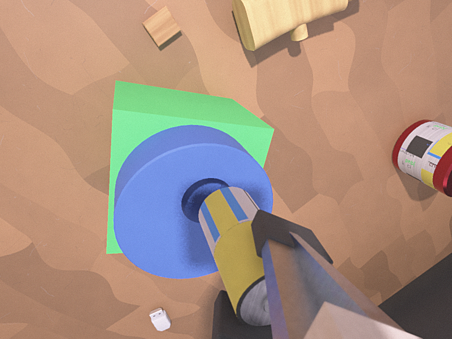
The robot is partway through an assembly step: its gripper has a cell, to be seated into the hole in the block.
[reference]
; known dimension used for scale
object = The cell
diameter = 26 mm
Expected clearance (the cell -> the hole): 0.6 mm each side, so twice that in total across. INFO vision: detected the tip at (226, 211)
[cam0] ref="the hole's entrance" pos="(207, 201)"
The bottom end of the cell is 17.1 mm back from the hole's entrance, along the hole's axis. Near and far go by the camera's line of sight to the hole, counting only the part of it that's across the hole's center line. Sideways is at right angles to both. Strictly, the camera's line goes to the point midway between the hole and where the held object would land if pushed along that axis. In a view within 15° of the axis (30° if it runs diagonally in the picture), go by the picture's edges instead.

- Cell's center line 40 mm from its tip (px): (262, 276)
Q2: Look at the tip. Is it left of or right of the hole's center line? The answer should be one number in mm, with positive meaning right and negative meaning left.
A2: 5.8
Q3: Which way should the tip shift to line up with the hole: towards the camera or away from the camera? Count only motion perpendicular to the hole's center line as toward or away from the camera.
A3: Away
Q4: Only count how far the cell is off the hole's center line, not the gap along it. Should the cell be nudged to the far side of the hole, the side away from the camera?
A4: Yes
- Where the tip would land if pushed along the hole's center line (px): (215, 192)
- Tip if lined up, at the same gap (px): (216, 221)
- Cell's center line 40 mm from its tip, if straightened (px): (261, 276)
